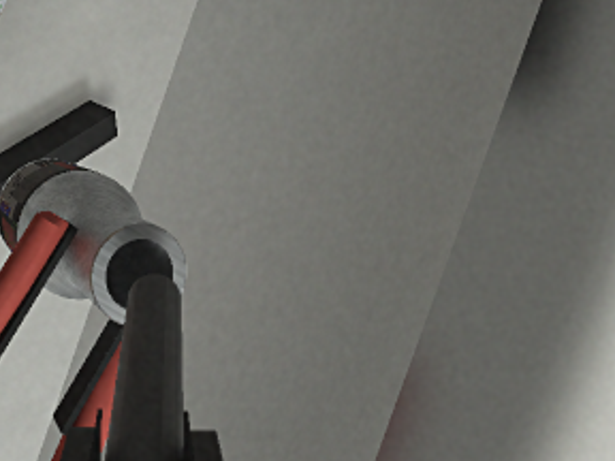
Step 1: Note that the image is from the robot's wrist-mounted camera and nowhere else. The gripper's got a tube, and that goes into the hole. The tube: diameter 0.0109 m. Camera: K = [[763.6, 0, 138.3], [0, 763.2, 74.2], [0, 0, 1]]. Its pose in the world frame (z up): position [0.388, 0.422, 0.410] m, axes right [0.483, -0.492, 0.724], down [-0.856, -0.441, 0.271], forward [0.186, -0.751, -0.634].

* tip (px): (154, 299)
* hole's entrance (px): (139, 274)
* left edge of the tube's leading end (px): (128, 297)
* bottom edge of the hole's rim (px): (139, 311)
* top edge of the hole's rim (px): (139, 239)
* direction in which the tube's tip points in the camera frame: [0.05, -0.13, 0.99]
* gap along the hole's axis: 11.1 mm
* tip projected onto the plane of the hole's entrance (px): (137, 286)
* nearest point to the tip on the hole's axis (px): (157, 286)
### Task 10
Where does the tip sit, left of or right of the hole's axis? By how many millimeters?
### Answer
left, 0.5 mm
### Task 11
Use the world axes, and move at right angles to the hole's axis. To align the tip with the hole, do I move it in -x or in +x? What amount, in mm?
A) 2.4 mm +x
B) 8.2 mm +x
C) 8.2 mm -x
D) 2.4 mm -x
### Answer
A
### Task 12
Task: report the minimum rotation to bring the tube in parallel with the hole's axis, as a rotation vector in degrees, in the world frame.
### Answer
[13, 15, -11]
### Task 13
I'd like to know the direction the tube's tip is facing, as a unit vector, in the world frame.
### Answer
[0.32, -0.71, -0.63]
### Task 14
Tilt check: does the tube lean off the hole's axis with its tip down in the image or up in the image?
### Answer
up
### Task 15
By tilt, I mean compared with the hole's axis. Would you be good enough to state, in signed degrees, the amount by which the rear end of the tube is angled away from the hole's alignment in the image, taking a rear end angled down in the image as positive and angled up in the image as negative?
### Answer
+10°
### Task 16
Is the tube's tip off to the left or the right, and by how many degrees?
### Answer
The right, 21°
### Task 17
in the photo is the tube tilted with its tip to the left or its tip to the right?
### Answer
right
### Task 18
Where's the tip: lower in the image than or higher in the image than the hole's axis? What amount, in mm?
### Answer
lower, 2.5 mm
